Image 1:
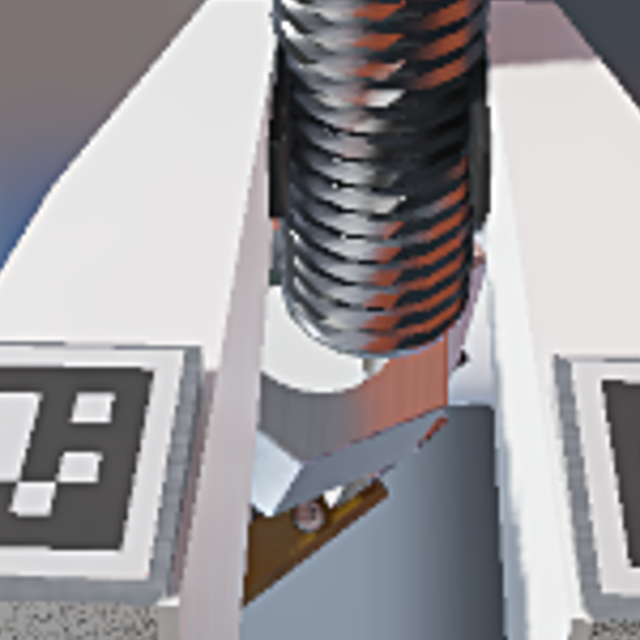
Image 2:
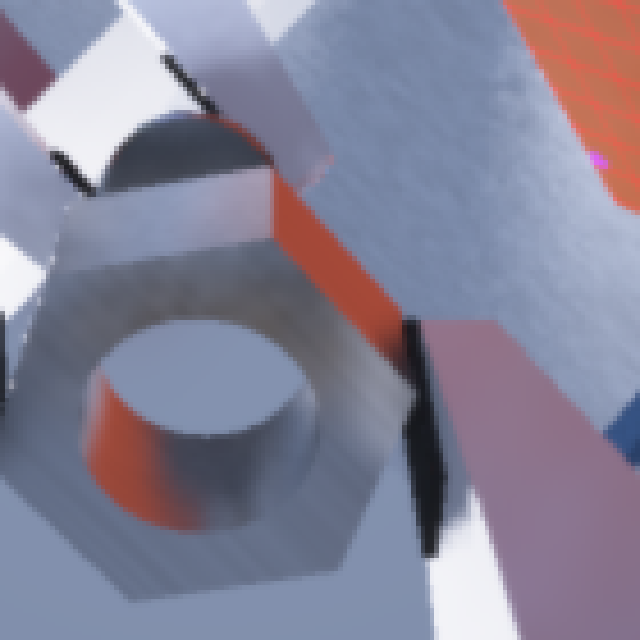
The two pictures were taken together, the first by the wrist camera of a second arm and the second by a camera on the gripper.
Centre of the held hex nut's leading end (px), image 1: (315, 304)
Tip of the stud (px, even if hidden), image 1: (376, 287)
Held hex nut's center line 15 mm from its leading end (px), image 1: (286, 357)
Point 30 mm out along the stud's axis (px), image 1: (374, 465)
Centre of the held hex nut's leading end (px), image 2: (204, 339)
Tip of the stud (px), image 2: (190, 205)
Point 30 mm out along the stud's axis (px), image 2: (187, 210)
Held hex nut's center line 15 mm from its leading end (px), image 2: (199, 417)
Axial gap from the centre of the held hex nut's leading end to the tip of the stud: 15.0 mm
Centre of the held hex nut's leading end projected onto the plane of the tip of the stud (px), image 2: (204, 325)
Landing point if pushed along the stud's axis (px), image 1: (313, 212)
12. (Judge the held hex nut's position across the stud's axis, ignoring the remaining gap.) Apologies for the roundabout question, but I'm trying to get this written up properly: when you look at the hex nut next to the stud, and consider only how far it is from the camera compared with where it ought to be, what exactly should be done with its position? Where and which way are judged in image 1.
Move it closer to the camera
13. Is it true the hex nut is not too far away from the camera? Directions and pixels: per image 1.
No
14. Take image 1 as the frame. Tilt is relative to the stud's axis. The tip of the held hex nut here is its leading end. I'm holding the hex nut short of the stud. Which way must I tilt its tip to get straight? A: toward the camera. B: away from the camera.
B
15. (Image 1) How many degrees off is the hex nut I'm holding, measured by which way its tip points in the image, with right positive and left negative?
14°
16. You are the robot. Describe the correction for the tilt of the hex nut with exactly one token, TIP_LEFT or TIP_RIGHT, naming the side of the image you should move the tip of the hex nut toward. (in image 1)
TIP_LEFT
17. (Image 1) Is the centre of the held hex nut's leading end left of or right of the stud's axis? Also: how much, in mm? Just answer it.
Left, 6.7 mm
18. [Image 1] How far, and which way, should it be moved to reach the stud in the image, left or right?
6.7 mm right
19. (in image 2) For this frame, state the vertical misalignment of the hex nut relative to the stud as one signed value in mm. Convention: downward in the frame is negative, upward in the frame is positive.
-12.4 mm
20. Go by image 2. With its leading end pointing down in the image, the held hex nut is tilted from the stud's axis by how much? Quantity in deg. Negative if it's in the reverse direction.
-21
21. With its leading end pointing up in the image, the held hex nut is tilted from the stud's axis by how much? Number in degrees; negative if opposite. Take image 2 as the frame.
+21
